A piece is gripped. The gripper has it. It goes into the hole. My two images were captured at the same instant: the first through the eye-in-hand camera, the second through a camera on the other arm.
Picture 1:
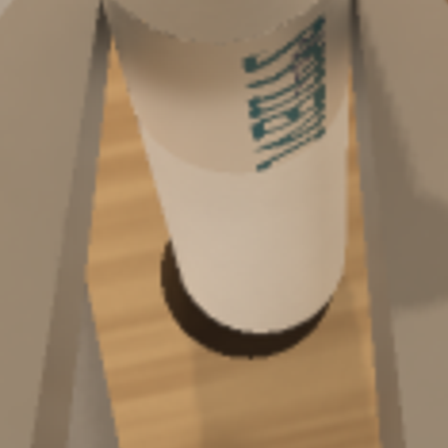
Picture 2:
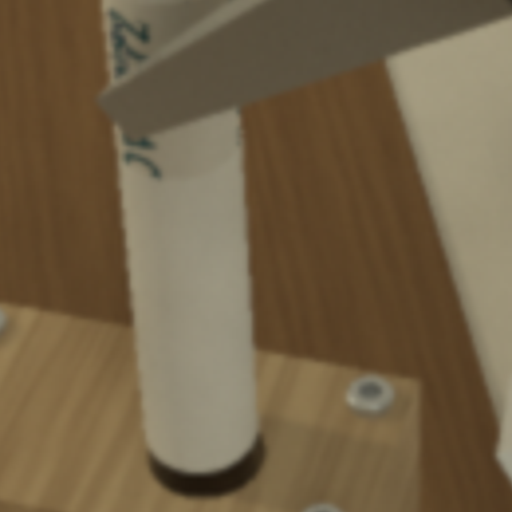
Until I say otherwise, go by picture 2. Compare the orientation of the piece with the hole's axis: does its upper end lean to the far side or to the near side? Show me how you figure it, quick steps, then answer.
Lower end at [201, 432]
50 mm back along its center line: [180, 157]
If it were straight, that would be at [179, 145]
The difference has a component of 11.1 px to the near side
At about 5.21 px/mm, that's 11.1 / 5.21 = 2.1 mm
Its upper end leans asin(2.1 / 50) = 2° that way, so its lower end points to the far side
Answer: Near side

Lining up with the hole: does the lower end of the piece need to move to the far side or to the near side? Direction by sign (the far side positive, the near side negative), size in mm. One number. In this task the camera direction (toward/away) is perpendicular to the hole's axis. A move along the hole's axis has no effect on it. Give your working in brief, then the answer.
Picture 2: lower end at [201, 432], hole at [206, 453]
Picture 1: lower end at [261, 252], hole at [247, 273]
Let g be the gap along the axis, d the offset away from picture 2's camera, and s the offset to the right in picture 2
s ≈ -0.4 mm
In picture 2 it looks 2.8 mm out along the axis: 0.69 g + 0.73 d = 2.8
In picture 1 it looks 1.3 mm across the axis (right is positive): 0.83 d + 0.55 s = 1.3
Solving: g = 2.1 mm, d = 1.8 mm
Answer: -1.8
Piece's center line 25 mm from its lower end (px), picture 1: [251, 178]
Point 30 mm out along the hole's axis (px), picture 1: [247, 176]
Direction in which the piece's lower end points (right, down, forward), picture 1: [0.08, 0.29, 0.95]
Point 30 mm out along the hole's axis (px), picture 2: [193, 288]
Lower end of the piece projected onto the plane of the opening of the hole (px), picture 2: [202, 444]
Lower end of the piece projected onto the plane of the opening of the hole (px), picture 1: [261, 258]

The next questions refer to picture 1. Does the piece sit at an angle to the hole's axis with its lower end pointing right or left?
Right

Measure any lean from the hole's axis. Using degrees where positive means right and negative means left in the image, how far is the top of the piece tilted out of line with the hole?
-2°
